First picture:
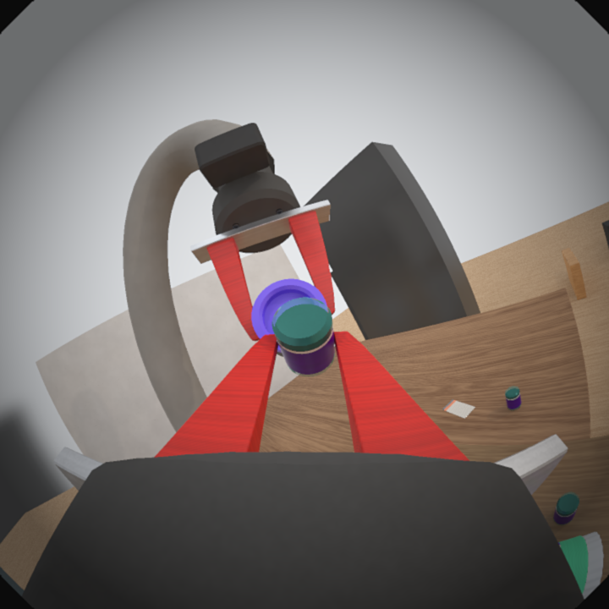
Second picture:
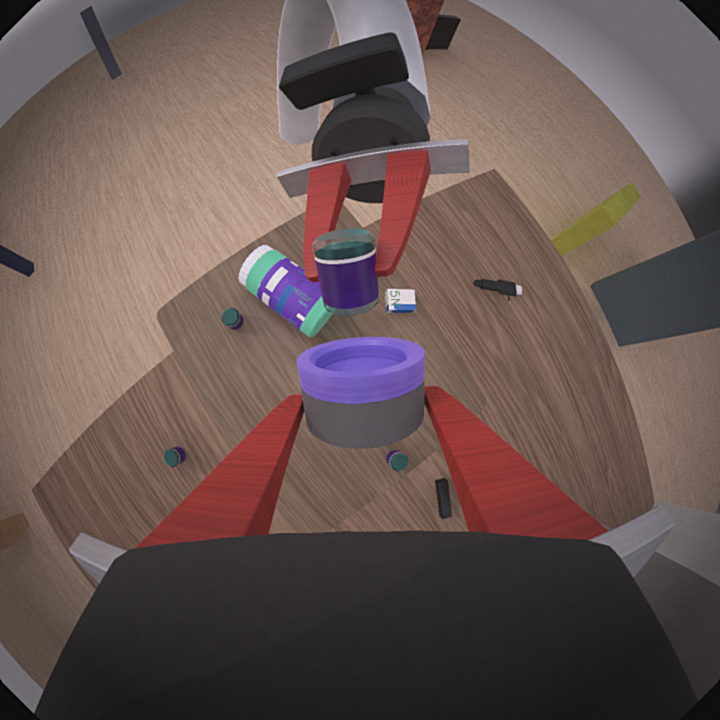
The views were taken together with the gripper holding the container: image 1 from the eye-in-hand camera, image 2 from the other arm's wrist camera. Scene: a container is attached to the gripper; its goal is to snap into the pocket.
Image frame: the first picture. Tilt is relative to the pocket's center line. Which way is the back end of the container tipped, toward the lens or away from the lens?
Away from the lens
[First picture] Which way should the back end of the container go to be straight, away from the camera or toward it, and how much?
Toward the camera, 20 degrees.
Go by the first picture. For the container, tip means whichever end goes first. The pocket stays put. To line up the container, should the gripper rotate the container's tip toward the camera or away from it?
Rotate the tip 20° away from the camera.
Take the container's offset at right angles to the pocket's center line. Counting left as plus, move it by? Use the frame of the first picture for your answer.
4 mm
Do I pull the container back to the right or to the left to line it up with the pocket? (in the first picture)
left
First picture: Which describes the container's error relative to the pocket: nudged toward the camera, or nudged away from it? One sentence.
It's nudged toward the camera.
